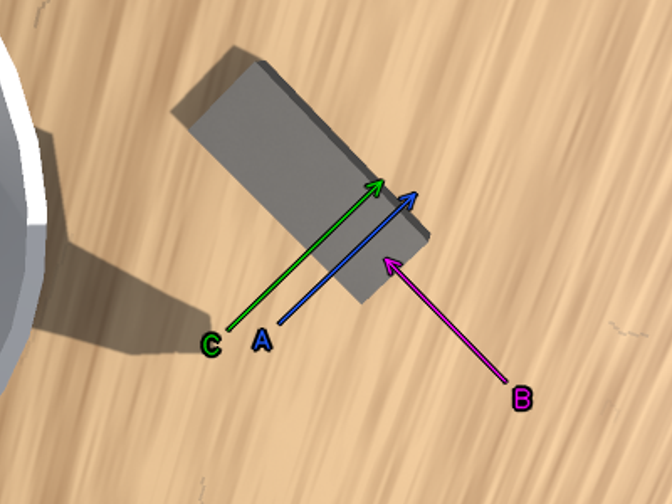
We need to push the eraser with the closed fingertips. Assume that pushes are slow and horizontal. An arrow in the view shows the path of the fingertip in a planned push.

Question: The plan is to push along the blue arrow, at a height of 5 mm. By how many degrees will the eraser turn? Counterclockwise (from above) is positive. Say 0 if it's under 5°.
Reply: 51
